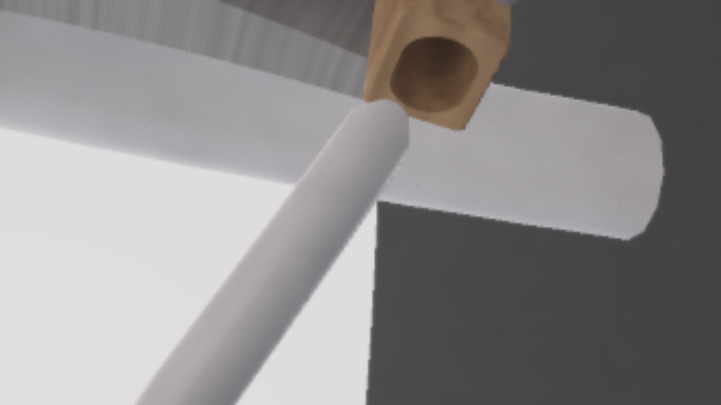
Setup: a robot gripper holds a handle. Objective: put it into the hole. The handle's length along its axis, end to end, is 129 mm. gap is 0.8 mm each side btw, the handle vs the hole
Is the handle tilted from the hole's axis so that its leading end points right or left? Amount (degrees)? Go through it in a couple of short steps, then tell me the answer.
Leading end at (388, 122)
30 mm back along its center line: (259, 303)
If it were straight, that would be at (356, 346)
The difference has a component of 102.3 px left
At about 9.78 px/mm, that's 102.3 / 9.78 = 10.5 mm
Its rear end leans asin(10.5 / 30) = 20° that way, so its leading end points right
So: right, 20°

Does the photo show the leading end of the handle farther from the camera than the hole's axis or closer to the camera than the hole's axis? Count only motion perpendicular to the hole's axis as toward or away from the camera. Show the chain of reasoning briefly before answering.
Leading end at (388, 122), hole at (433, 75)
Gap along the axis ≈ 6.7 mm
Pushed straight in, it lands at (393, 80)
Its miss has a component of 10.2 px farther from the camera
Scale that way ≈ 5.64 px/mm
Offset = 10.2 / 5.64 = 1.8 mm
So: farther

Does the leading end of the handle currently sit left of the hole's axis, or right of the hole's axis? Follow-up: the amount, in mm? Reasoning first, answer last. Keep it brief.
Leading end at (388, 122), hole at (433, 75)
Gap along the axis ≈ 6.7 mm
Pushed straight in, it lands at (393, 80)
Its miss has a component of 39.8 px left
Scale that way ≈ 8.47 px/mm
Offset = 39.8 / 8.47 = 4.7 mm
So: left, 4.7 mm

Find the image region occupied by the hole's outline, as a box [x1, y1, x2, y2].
[390, 36, 478, 112]

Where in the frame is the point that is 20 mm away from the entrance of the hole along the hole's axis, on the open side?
(420, 211)

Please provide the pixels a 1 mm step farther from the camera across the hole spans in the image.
5.7

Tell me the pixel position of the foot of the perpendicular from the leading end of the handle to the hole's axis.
(429, 118)
